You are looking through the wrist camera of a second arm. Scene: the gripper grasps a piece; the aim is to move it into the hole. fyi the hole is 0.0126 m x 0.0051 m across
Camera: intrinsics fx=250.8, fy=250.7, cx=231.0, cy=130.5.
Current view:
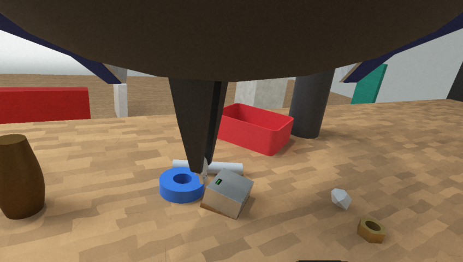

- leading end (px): (204, 181)
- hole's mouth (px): (218, 181)
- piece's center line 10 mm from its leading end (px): (202, 173)
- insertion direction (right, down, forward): [-0.26, 0.88, 0.41]
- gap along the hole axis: 11.7 mm
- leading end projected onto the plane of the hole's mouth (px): (202, 189)
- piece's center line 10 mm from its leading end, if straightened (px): (206, 174)

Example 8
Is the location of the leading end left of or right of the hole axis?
left

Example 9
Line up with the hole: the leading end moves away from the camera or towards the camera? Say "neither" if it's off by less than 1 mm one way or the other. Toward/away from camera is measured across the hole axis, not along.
away

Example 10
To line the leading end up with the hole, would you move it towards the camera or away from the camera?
away

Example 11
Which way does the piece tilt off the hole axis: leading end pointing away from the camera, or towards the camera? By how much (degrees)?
Unclear from this view: probably between 12.0 degrees towards and 17.0 degrees away. A closer look or another angle would help.

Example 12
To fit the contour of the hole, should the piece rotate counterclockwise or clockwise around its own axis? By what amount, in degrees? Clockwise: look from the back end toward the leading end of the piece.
Unclear from this view: somewhere between 6.0 degrees clockwise and 34.0 degrees counterclockwise. I'd look again from closer, or from another side.

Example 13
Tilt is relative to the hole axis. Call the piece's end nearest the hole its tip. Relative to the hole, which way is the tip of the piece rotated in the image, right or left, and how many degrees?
Right, 26.2 degrees

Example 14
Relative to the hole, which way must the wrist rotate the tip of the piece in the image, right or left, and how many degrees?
Left, 26.2 degrees
